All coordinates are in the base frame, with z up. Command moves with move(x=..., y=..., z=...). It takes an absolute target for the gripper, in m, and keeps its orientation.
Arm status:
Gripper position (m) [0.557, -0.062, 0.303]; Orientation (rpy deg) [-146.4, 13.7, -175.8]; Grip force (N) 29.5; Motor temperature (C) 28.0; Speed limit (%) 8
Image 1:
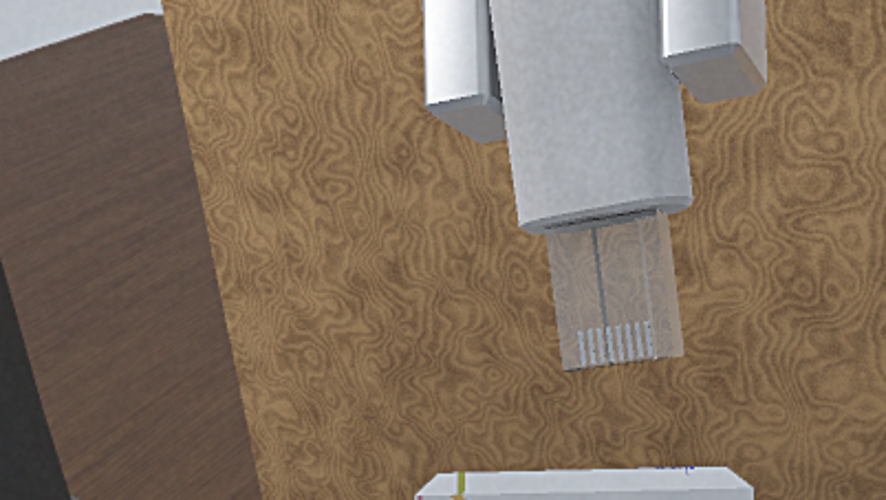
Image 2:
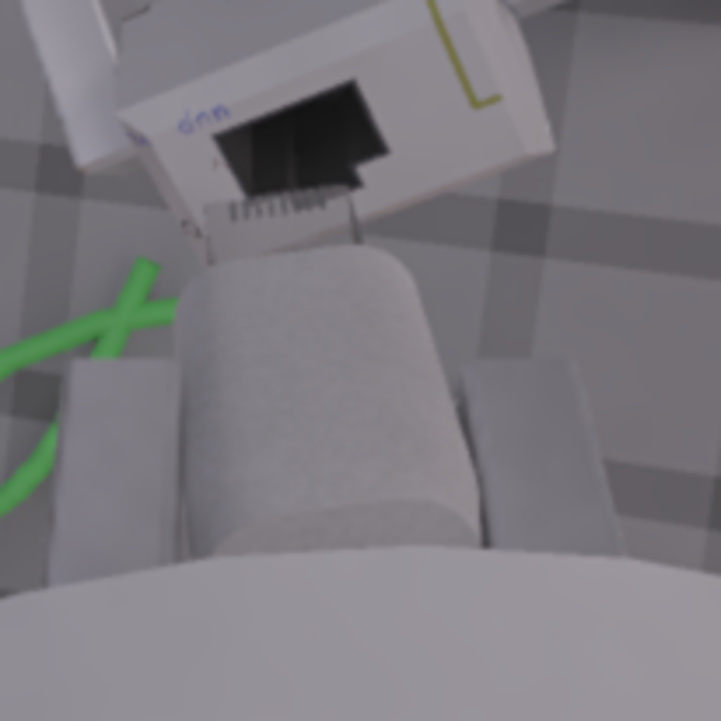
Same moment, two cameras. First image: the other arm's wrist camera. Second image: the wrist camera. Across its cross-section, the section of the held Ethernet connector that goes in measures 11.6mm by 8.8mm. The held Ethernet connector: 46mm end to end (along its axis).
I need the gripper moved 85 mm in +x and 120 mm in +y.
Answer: move(x=0.642, y=0.058, z=0.303)
